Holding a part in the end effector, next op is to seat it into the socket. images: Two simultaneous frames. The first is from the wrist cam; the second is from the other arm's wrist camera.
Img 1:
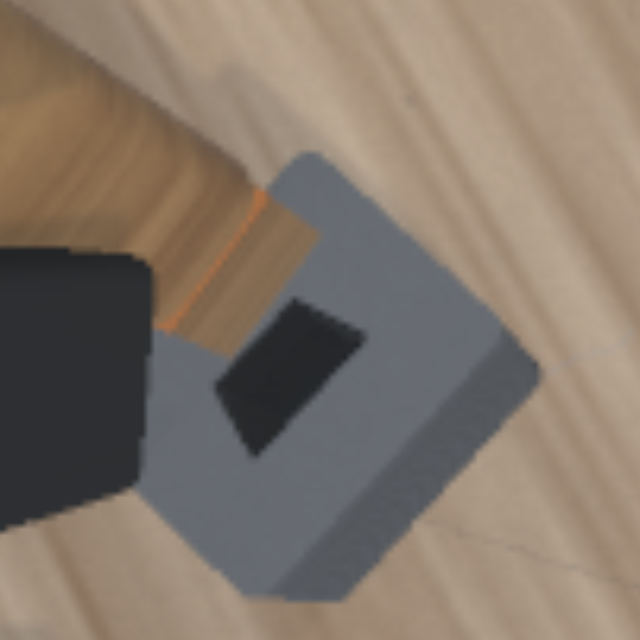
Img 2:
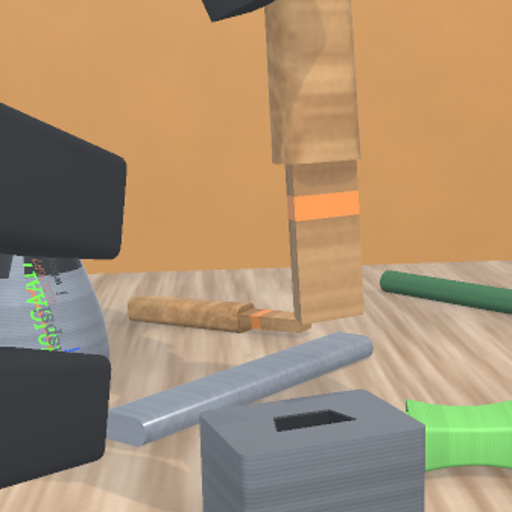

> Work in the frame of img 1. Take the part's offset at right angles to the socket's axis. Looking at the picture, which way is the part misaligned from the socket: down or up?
Up

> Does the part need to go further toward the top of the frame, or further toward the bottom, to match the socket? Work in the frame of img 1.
Further toward the bottom

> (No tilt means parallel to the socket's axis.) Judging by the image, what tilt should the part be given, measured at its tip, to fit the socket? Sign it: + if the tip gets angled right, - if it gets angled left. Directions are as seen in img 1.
-3°

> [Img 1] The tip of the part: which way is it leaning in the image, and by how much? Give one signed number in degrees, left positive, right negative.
-3°

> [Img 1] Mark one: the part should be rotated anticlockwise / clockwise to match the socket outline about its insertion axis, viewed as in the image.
clockwise

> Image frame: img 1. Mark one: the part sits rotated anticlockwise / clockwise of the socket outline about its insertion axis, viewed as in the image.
anticlockwise

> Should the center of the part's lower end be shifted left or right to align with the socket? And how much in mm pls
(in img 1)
0 mm

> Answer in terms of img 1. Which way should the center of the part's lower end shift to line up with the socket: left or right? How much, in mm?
0 mm
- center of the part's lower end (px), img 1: (251, 277)
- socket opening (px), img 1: (282, 369)
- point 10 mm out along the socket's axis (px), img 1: (245, 350)
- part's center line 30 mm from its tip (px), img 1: (64, 170)
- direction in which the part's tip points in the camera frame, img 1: [0.10, 0.25, 0.96]
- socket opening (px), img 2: (309, 419)
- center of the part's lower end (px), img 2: (325, 317)
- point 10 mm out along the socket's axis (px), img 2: (307, 333)
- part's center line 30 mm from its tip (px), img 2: (310, 48)
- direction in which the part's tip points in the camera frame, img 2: [0.06, 0.99, 0.16]
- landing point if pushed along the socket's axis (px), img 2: (326, 410)
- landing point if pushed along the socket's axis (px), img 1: (291, 304)

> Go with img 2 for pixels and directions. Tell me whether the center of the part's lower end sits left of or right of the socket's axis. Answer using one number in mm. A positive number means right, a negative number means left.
2

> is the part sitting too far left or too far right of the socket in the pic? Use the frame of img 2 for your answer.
too far right
